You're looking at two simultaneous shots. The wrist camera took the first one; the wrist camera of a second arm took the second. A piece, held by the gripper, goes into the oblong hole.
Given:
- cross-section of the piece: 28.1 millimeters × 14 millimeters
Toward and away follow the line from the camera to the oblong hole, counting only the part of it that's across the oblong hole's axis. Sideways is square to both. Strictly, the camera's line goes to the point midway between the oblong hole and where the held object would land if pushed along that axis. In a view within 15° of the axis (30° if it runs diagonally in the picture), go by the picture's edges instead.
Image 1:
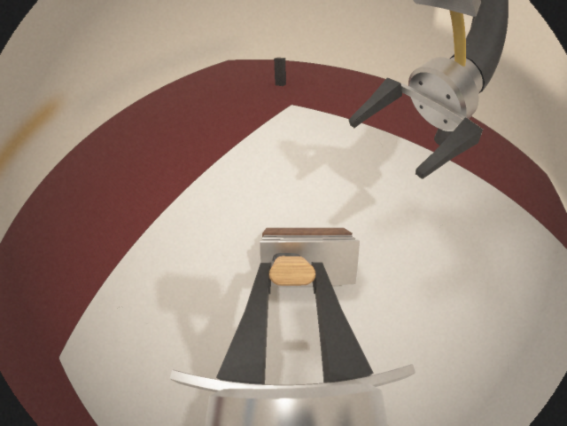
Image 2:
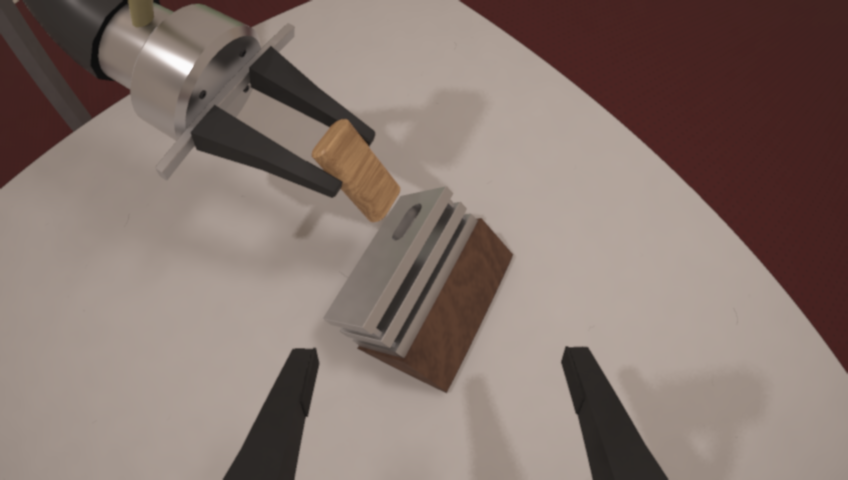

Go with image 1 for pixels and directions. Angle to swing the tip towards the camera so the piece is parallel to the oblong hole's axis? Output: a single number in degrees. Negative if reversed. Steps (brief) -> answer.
Tip at x=290, y=264
50 mm back along its center line: x=292, y=273
If it were straight, that would be at x=290, y=289
The difference has a component of 15.3 px closer to the camera
At about 1.43 px/mm, that's 15.3 / 1.43 = 10.7 mm
Its back end leans asin(10.7 / 50) = 12° that way, so its tip points farther from the camera
Answer: 12
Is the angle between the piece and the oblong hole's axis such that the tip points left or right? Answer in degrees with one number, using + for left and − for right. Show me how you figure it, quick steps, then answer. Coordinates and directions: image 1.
Tip at x=290, y=264
50 mm back along its center line: x=292, y=273
If it were straight, that would be at x=290, y=289
The difference has a component of 1.4 px right
At about 1.59 px/mm, that's 1.4 / 1.59 = 0.9 mm
Its back end leans asin(0.9 / 50) = 1° that way, so its tip points left
Answer: 1
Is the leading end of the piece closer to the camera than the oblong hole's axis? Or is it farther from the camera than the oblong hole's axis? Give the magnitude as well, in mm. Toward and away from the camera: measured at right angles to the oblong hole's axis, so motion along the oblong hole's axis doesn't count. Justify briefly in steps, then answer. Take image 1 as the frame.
Image 1: tip at x=290, y=264, oblong hole at x=286, y=260
Image 2: tip at x=385, y=204, oblong hole at x=407, y=221
Let g be the gap along the axis, d the offset away from image 1's camera, and s the offset to the right in image 1
s ≈ 3.3 mm
In image 1 it looks 3.2 mm out along the axis: 0.31 g + 0.95 d - 0.03 s = 3.2
In image 2 it looks 15.6 mm out along the axis: 0.91 g + 0.37 d - 0.19 s = 15.6
Solving: g = 18.9 mm, d = -2.7 mm
Answer: Closer, 2.7 mm
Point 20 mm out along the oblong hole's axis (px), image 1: x=286, y=267
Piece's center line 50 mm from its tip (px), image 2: x=333, y=142
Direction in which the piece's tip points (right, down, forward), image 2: [0.49, 0.60, 0.64]
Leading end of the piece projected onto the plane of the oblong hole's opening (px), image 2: x=407, y=225
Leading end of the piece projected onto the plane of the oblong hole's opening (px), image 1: x=290, y=257
